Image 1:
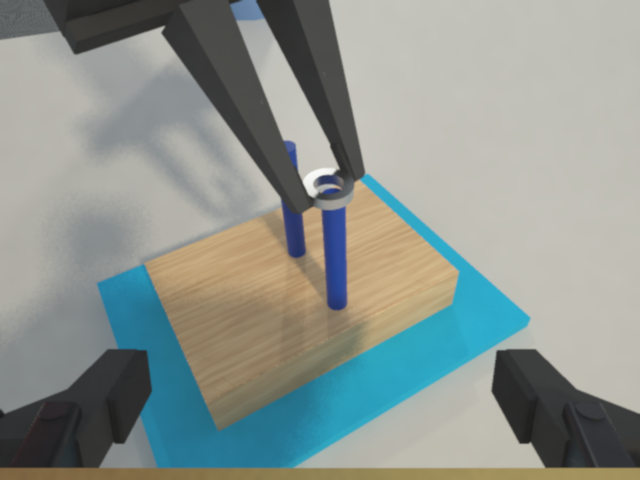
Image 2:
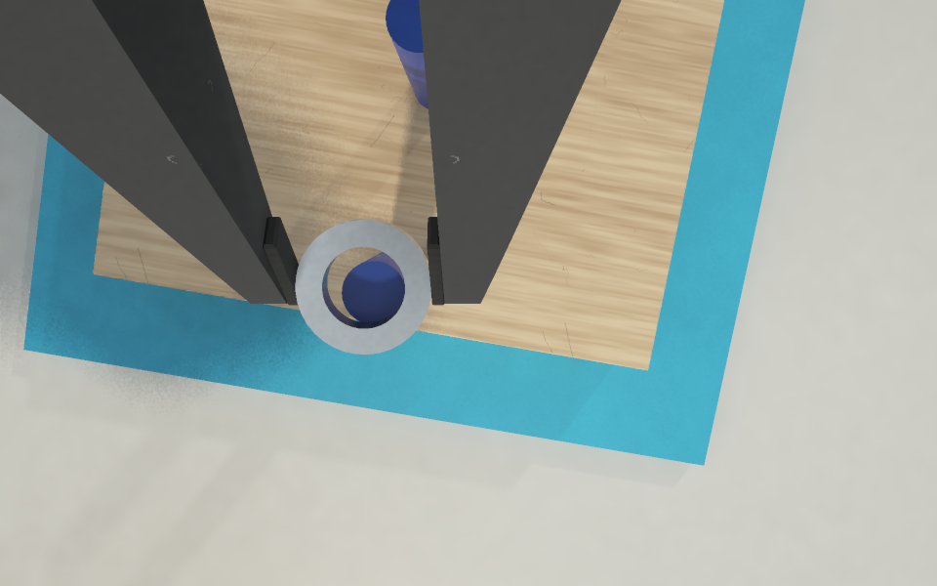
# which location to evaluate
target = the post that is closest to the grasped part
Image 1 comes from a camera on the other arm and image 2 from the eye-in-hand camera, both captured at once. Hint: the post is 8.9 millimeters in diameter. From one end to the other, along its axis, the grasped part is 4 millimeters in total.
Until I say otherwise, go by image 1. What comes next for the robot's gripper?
Swing the grasped part's back end 2.3 degrees left, pivoting on its leading end. Shift the grasped part 1.5 mm right. Then guide it straight on.
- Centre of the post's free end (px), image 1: [333, 195]
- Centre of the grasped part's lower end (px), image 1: [328, 193]
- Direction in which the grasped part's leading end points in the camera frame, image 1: [0.01, 0.71, 0.70]
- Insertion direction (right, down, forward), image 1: [0.05, 0.72, 0.70]
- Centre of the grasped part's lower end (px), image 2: [367, 283]
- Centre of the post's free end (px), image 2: [373, 293]
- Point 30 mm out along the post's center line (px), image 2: [338, 327]
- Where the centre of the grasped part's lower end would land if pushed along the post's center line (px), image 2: [367, 283]
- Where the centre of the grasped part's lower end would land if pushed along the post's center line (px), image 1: [328, 195]
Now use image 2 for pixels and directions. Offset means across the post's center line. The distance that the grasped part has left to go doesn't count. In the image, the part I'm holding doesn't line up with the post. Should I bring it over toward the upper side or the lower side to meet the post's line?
lower
